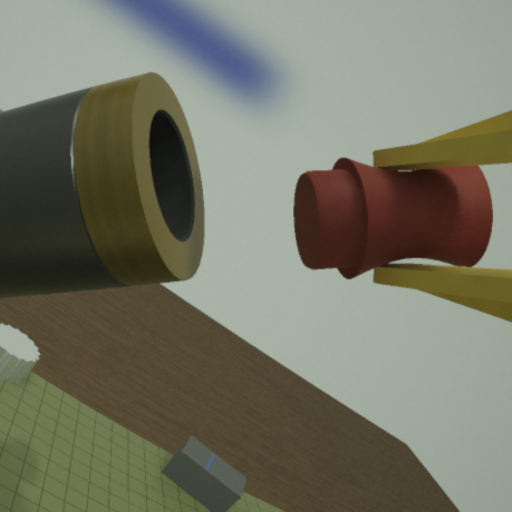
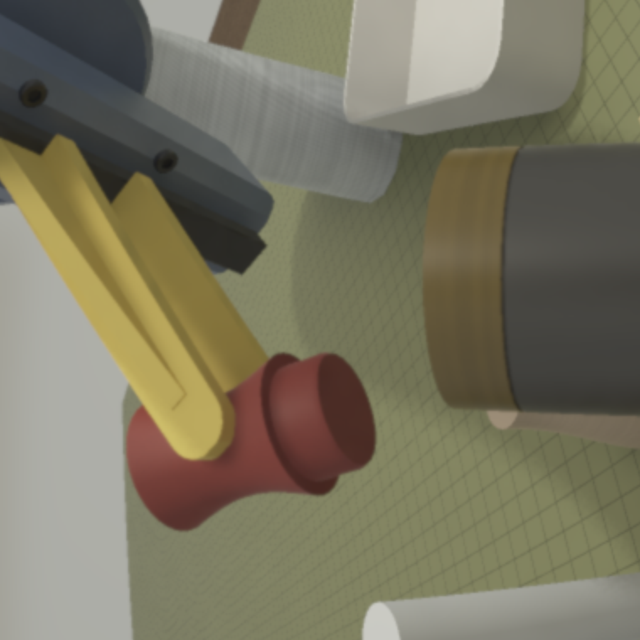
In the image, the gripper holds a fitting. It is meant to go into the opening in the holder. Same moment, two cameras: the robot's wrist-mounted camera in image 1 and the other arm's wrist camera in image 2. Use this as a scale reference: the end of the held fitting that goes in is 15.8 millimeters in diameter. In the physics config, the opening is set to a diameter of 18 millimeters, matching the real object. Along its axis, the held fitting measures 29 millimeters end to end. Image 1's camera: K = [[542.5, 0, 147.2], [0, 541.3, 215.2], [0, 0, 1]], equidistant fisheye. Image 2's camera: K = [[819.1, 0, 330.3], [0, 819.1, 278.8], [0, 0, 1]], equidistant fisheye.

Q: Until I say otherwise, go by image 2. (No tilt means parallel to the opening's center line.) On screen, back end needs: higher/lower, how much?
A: Higher, 20.5°

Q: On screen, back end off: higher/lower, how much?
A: Lower, 20.5°

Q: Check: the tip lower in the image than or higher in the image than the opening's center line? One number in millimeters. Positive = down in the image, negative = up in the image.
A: 16.0

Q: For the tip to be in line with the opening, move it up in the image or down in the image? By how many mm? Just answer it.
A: up, 16.0 mm

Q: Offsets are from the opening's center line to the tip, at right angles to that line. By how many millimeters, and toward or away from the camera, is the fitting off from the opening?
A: 6.4 mm away from the camera.

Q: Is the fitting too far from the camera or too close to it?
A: Too far from the camera, by 6.4 mm.
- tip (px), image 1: [305, 220]
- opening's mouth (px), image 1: [174, 175]
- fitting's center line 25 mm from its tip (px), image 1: [441, 212]
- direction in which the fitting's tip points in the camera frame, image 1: [-1.00, 0.05, 0.01]
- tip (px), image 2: [348, 408]
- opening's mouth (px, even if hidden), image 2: [461, 279]
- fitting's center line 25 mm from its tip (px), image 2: [195, 458]
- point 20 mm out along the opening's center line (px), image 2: [302, 279]
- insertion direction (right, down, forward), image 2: [0.91, 0.00, -0.40]
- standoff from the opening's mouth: 16.0 mm
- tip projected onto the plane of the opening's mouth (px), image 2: [470, 415]
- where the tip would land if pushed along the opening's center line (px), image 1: [209, 234]
